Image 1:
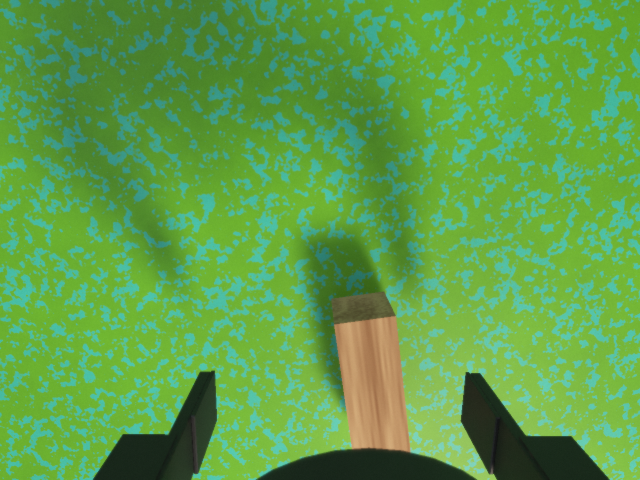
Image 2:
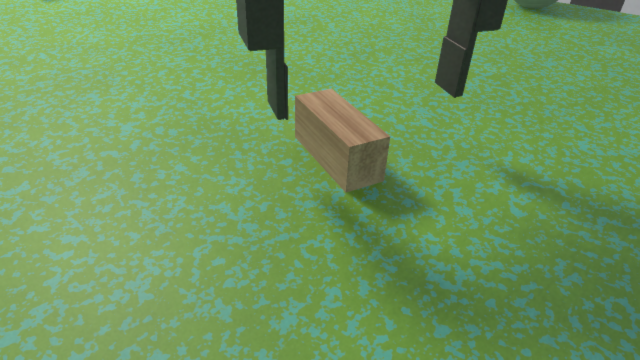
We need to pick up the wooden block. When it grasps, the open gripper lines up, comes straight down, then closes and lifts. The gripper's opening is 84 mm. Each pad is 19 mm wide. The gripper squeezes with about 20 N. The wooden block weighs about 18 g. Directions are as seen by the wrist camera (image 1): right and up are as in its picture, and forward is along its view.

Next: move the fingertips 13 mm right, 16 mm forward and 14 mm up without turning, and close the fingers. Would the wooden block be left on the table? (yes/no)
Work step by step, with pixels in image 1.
Open fingertips: [260, 342] and [481, 344]
Their height above the table: 14 mm
Way in: clear.
The fingers overlap it by 11 mm from their tips.
Width at the pads: 22 mm
Once gripped, the pads press on it head-on.
Weight: about 18 g
Center of mass: [369, 373], 14 mm horizontally from the middle of where it's gripped
The pads can hold that.
Answer: no
